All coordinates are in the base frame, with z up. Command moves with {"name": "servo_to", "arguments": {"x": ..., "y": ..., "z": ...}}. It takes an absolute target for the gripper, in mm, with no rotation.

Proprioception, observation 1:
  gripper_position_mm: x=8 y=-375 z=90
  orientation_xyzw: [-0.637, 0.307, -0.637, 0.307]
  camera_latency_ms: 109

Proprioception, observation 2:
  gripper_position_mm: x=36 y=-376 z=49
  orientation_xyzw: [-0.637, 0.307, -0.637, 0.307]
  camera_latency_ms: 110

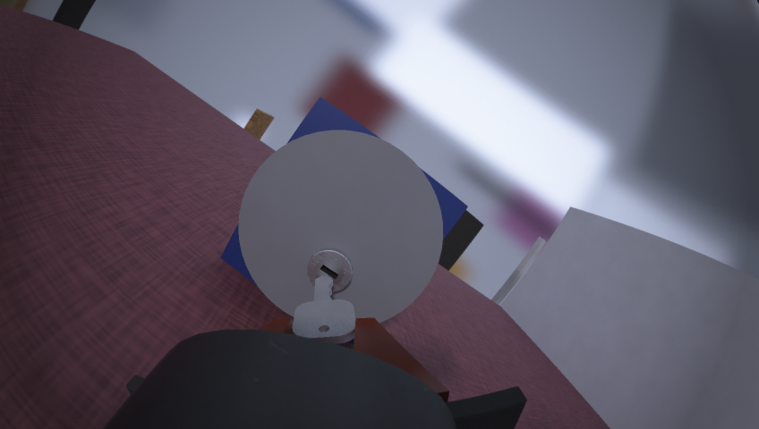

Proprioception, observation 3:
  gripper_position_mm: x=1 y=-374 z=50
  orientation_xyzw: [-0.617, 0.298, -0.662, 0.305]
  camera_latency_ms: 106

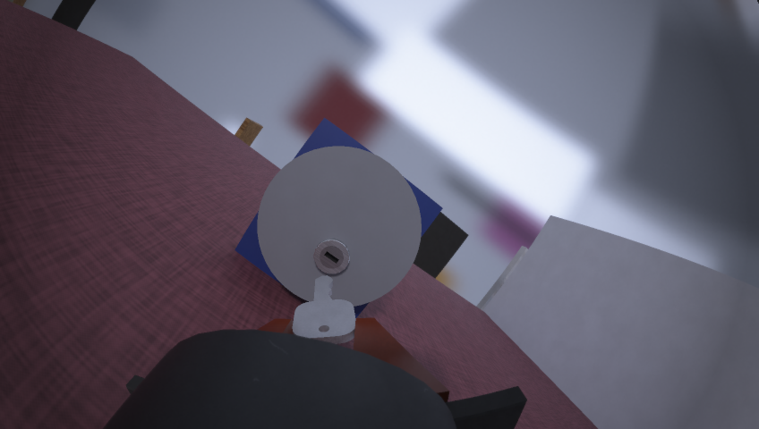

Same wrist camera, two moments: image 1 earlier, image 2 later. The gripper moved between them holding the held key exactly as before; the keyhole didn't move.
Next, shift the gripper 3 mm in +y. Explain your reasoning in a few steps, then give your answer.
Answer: Now at x=1 y=-374 z=50
Move by x=0 y=3 z=0
x: 1 + 0 = 1
y: -374 + 3 = -371
z: 50 + 0 = 50
Answer: {"name": "servo_to", "arguments": {"x": 1, "y": -371, "z": 50}}
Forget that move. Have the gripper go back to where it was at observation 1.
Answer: {"name": "servo_to", "arguments": {"x": 8, "y": -375, "z": 90}}
